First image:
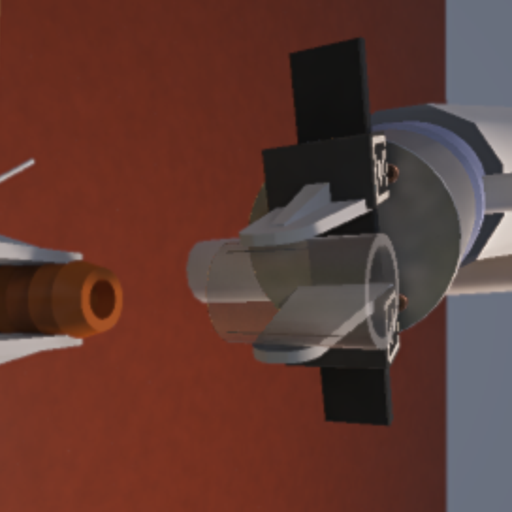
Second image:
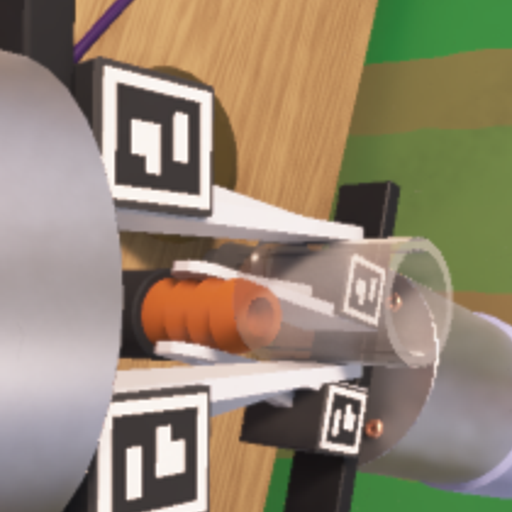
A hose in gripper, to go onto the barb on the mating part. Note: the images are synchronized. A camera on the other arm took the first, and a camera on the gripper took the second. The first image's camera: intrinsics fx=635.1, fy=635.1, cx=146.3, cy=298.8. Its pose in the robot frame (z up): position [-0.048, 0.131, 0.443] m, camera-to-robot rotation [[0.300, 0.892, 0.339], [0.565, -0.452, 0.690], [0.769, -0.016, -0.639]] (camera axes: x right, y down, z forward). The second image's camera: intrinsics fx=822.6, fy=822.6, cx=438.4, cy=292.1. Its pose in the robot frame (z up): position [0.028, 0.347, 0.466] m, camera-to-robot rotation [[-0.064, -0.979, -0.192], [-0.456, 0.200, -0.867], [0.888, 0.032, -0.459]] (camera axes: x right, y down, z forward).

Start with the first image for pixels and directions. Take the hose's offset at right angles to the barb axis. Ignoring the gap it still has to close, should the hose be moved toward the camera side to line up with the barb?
Yes
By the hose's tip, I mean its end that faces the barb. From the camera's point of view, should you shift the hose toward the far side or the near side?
The near side
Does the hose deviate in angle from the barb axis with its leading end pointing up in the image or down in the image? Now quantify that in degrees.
0 deg
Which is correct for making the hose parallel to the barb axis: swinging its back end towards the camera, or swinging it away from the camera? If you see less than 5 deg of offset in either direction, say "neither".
neither
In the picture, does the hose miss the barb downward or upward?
It misses upward in the picture.
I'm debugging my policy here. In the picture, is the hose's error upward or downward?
Upward
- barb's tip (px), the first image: (102, 299)
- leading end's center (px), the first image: (231, 292)
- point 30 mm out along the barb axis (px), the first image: (233, 299)
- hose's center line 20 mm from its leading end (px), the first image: (324, 291)
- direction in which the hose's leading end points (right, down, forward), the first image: [-0.81, 0.00, 0.59]
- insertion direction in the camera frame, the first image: [-0.81, 0.00, 0.59]
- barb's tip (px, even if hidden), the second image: (260, 316)
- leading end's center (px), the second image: (273, 301)
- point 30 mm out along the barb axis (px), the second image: (378, 319)
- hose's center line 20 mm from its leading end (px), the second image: (365, 302)
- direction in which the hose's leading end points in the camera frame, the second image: [-0.86, 0.00, 0.51]
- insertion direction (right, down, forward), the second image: [-0.86, 0.00, 0.51]
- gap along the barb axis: 19.6 mm
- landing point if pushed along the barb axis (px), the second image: (195, 301)
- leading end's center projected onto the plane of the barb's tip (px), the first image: (154, 292)
